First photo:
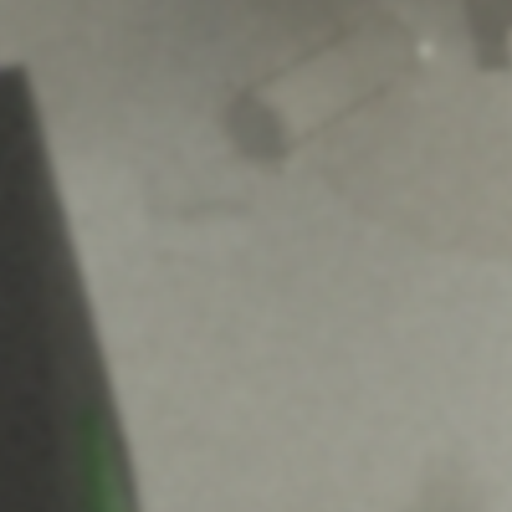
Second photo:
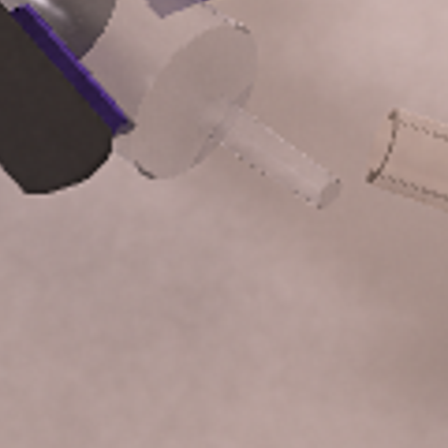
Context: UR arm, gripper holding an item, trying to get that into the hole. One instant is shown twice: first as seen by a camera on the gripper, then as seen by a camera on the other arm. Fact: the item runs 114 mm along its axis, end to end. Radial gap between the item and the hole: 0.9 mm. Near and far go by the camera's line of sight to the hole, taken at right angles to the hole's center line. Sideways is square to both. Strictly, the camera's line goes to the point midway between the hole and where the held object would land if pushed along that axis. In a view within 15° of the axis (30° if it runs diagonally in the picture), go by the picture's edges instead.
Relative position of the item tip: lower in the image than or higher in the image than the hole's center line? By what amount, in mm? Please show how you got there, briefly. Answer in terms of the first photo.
Tip at (238, 220), hole at (253, 128)
Gap along the axis ≈ 3.3 mm
Pushed straight in, it lands at (259, 207)
Its miss has a component of 69.9 px toward the bottom of the picture
Scale that way ≈ 10.15 px/mm
Offset = 69.9 / 10.15 = 6.9 mm
Final answer: Lower, 6.9 mm
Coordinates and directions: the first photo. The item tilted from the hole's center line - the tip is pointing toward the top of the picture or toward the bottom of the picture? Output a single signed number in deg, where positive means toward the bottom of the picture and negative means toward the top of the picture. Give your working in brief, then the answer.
Tip at (238, 220)
10 mm back along its center line: (167, 232)
If it were straight, that would be at (173, 263)
The difference has a component of 29.3 px toward the top of the picture
At about 10.54 px/mm, that's 29.3 / 10.54 = 2.8 mm
Its rear end leans asin(2.8 / 10) = 16° that way, so its tip points toward the bottom of the picture
Final answer: +16
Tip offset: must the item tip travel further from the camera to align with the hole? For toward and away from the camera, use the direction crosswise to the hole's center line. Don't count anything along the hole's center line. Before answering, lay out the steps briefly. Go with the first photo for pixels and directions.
The first photo: tip at (238, 220), hole at (253, 128)
The second photo: tip at (329, 194), hole at (382, 145)
Let g be the gap along the axis, d the offset away from the first photo's camera, and s the offset downward in the first photo
s ≈ 6.9 mm
In the first photo it looks 6.2 mm out along the axis: 0.74 g + 0.67 d - 0.02 s = 6.2
In the second photo it looks 4.2 mm out along the axis: 0.97 g - 0.1 d + 0.23 s = 4.2
Solving: g = 3.3 mm, d = 5.8 mm
Final answer: No
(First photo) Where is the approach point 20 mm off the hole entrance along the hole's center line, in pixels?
(118, 210)
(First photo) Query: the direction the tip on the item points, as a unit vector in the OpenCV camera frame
[0.78, 0.00, 0.62]
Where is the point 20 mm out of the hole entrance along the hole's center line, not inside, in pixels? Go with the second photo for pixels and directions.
(240, 96)
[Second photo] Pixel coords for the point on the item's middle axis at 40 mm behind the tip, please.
(108, 42)
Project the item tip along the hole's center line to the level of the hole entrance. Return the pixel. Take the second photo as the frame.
(353, 203)
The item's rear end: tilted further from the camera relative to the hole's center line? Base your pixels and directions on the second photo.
Yes
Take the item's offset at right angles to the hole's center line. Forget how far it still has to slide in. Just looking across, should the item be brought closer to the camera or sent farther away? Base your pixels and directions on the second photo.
farther away
